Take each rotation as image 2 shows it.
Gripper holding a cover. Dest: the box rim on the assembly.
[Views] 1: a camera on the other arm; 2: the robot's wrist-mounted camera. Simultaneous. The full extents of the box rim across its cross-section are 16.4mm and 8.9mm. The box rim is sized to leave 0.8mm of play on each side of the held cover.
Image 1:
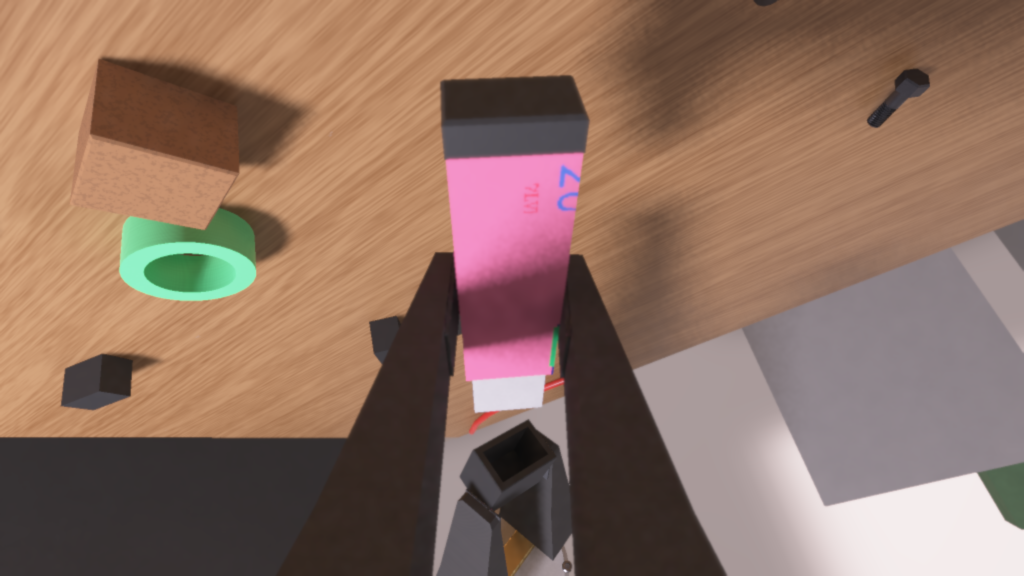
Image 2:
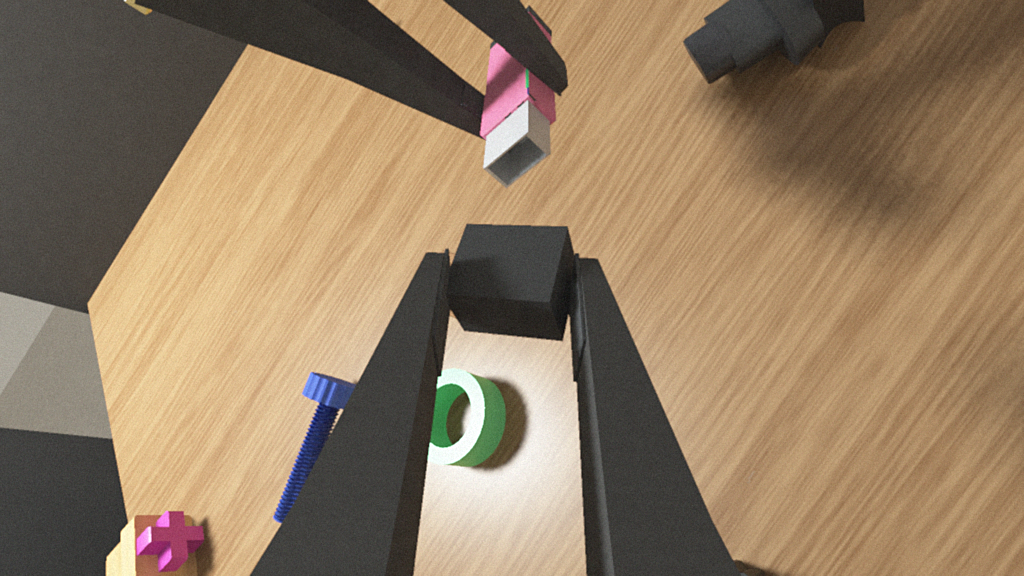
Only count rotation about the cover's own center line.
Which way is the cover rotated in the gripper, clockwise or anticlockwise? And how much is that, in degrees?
anticlockwise, 16°
